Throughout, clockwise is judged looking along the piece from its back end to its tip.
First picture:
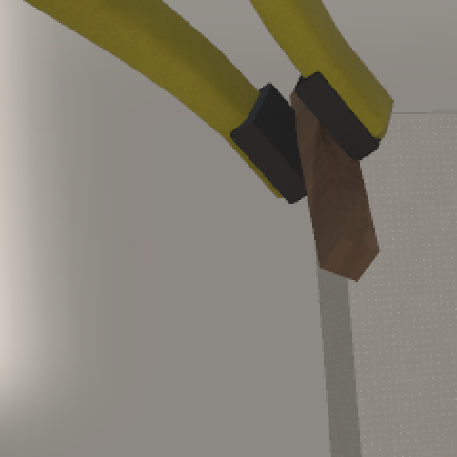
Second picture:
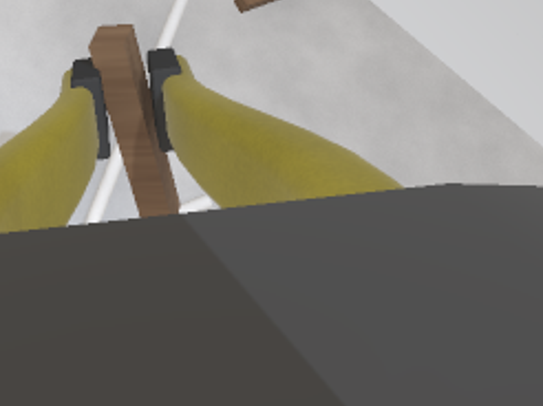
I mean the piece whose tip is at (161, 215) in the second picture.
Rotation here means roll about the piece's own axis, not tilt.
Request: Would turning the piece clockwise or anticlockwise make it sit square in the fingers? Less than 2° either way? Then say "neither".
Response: anticlockwise
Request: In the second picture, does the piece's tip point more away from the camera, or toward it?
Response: away
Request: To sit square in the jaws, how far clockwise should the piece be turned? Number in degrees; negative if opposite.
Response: -19
